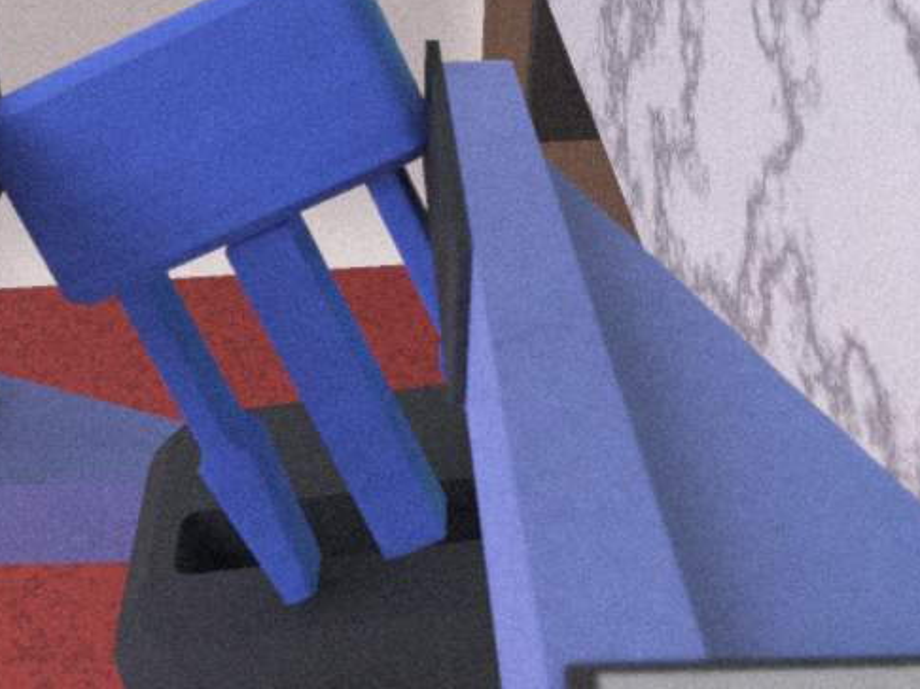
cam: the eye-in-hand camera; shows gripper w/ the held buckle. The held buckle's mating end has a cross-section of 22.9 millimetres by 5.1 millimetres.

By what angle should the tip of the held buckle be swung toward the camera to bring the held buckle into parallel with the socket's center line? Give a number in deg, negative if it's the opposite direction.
-16

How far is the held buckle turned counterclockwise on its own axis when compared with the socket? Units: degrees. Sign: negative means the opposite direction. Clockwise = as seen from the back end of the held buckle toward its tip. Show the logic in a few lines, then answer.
Across its tip, its midline runs from (290,584) to (552,478)
Matched to the socket, that would run from (290,584) to (552,478)
So it's rolled about 0°
=> 0

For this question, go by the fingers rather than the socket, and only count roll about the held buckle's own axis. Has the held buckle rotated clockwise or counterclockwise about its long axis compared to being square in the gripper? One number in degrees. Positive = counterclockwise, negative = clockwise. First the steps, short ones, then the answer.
Across its tip, its midline runs from (290,584) to (552,478)
Square in the fingers, that would run from (289,590) to (551,473)
So it's rolled about 4° clockwise
=> -4

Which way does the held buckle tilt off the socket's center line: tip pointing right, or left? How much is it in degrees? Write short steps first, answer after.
Tip at (419,532)
30 mm back along its center line: (227,163)
If it were straight, that would be at (359,167)
The difference has a component of 130.3 px left
At about 15.87 px/mm, that's 130.3 / 15.87 = 8.2 mm
Its back end leans asin(8.2 / 30) = 16° that way, so its tip points right
=> Right, 16 degrees

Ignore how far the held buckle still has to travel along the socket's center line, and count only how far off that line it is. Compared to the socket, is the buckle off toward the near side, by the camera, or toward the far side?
Toward the near side, 6.4 mm.

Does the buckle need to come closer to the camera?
No.

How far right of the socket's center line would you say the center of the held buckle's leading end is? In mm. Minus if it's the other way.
6.1
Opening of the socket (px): (333,524)
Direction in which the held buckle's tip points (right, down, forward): [0.43, 0.88, 0.20]
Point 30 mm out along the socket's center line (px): (264,189)
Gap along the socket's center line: 3.8 mm
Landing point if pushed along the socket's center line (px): (425,570)
